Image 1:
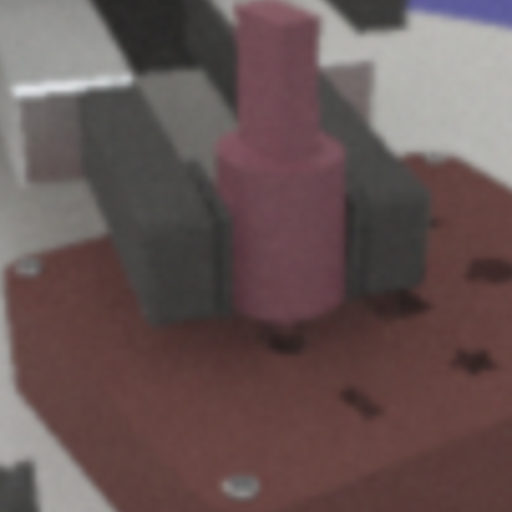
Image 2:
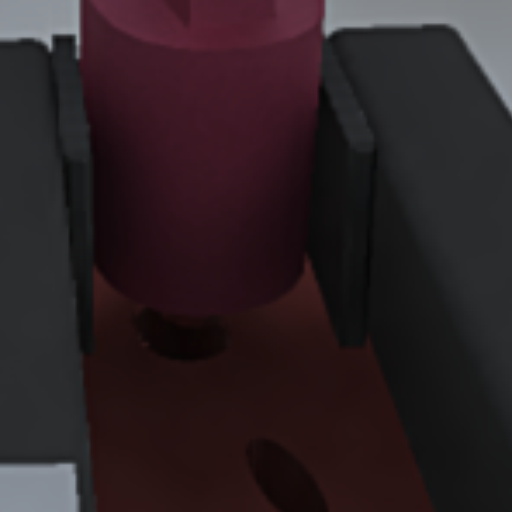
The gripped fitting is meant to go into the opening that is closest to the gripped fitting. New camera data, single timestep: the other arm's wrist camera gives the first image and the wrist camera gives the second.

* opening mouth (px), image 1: (285, 338)
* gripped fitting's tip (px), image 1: (281, 324)
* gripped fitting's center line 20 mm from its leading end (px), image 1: (280, 206)
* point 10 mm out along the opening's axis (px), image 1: (286, 283)
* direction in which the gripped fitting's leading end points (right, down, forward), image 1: [0.02, 0.86, 0.52]
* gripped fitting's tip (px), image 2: (187, 299)
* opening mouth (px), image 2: (180, 326)
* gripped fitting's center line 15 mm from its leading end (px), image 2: (194, 146)
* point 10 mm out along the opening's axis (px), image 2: (181, 223)
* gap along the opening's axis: 2.6 mm
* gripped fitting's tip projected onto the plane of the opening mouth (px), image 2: (187, 326)
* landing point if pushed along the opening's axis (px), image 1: (281, 339)
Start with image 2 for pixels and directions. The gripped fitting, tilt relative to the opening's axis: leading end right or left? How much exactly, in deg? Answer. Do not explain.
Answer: 1° left
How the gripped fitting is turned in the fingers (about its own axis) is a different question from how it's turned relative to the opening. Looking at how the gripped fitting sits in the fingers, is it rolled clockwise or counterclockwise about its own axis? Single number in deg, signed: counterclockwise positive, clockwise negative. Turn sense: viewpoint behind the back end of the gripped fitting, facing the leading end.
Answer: 15
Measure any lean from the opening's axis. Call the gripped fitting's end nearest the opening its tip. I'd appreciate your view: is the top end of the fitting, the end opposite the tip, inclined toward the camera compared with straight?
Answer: Yes
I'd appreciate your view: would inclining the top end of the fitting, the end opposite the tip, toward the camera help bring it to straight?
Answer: No
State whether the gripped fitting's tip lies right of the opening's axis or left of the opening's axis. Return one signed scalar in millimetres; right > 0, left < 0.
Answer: 0.5
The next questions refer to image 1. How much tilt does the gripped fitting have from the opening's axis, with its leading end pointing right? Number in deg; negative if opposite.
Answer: 2
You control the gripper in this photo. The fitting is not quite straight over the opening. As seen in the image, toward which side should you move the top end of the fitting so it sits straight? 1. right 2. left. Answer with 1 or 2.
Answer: 1
